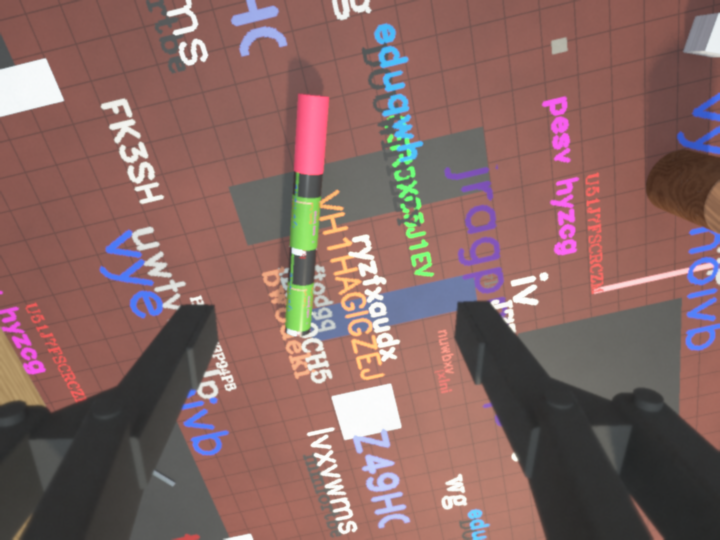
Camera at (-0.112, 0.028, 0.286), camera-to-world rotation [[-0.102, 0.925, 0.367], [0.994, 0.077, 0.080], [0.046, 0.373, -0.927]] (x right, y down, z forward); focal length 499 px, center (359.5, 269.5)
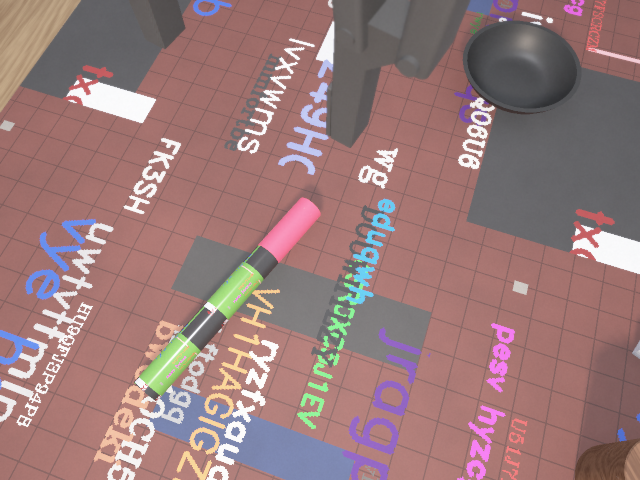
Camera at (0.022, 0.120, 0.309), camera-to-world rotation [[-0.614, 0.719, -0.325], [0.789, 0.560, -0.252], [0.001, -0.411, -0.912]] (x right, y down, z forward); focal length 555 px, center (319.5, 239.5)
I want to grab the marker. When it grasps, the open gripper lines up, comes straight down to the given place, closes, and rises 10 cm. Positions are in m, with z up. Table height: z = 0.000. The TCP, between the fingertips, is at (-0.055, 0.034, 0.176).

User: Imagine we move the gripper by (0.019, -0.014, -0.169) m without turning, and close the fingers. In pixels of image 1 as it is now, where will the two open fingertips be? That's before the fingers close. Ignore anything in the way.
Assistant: (256, 211) and (360, 211)

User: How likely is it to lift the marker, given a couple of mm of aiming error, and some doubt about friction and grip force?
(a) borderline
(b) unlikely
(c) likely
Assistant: c
